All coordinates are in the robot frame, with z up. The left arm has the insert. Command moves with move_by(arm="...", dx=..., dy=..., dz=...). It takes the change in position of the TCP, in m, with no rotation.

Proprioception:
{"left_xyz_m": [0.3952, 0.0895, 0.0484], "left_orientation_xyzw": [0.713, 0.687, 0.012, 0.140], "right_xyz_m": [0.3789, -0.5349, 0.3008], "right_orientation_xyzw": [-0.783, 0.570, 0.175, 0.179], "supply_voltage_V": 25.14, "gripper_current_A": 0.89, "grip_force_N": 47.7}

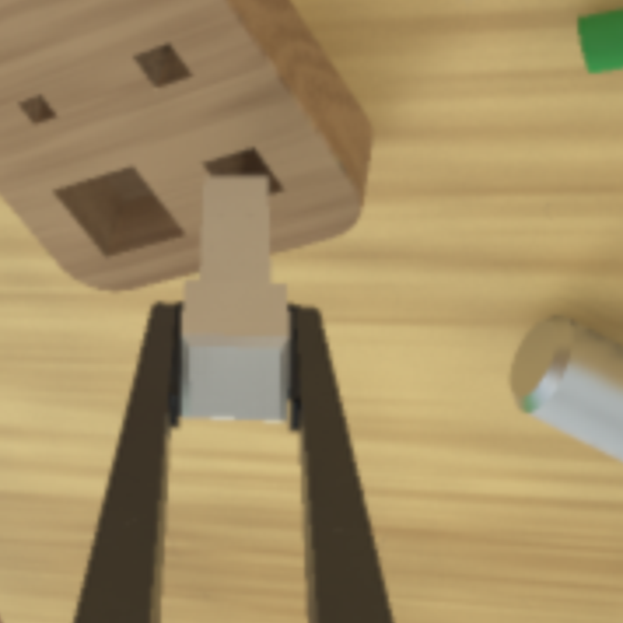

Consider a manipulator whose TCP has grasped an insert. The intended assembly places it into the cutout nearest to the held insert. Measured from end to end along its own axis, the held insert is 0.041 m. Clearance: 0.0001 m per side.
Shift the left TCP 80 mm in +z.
move_by(arm="left", dx=0.0000, dy=0.0000, dz=0.0800)
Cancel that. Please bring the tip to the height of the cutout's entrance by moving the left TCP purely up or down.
move_by(arm="left", dx=0.0000, dy=0.0000, dz=-0.0064)
